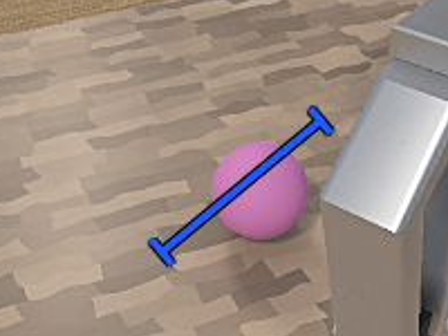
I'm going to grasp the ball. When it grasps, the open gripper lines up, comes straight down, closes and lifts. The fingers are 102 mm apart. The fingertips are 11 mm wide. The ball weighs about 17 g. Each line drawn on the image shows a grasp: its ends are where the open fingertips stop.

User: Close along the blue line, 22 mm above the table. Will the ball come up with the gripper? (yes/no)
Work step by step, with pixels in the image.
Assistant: Open fingertips: (161, 252) and (320, 120)
Way in: clear.
The fingers overlap it by 16 mm from their tips.
Width at the pads: 36 mm
Once gripped, the pads press on it about 10° from head-on.
Weight: about 17 g
Center of mass: (259, 190), 5 mm horizontally from the middle of where it's gripped
The pads can hold that.
Answer: yes
